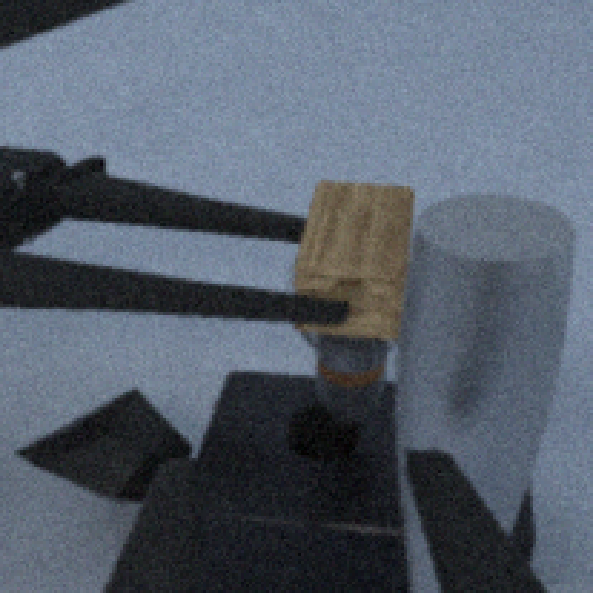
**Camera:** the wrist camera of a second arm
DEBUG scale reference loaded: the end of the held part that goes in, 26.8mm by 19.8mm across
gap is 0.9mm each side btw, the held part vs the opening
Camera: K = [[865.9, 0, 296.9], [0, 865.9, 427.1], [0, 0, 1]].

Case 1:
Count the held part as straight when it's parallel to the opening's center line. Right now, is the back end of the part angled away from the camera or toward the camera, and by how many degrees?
Toward the camera, 6 degrees
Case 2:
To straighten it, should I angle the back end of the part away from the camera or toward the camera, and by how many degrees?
Away from the camera, 6 degrees
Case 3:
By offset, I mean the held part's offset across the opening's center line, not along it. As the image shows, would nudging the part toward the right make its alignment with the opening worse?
Yes
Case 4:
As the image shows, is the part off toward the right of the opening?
Yes
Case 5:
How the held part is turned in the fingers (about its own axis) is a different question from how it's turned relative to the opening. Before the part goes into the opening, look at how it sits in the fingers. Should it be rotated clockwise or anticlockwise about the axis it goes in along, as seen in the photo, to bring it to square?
It should be rotated clockwise.
